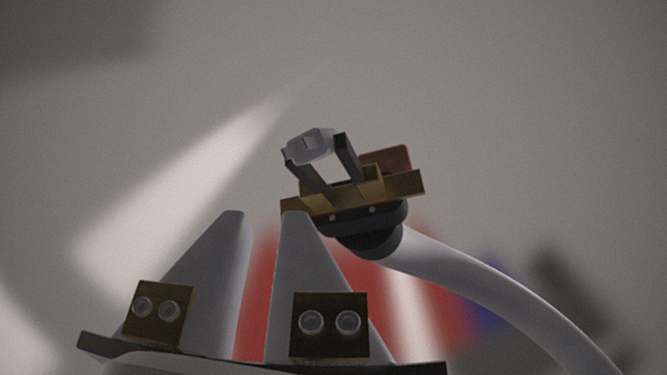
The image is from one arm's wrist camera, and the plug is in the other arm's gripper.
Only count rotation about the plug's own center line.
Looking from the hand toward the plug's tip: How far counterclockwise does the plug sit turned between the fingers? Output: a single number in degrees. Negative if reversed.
-11
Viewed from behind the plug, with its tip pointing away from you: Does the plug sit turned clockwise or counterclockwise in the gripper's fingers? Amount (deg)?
11 deg clockwise
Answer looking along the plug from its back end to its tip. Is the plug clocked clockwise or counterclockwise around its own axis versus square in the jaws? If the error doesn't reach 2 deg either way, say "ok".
clockwise
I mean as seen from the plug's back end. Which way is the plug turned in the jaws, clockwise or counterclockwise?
clockwise
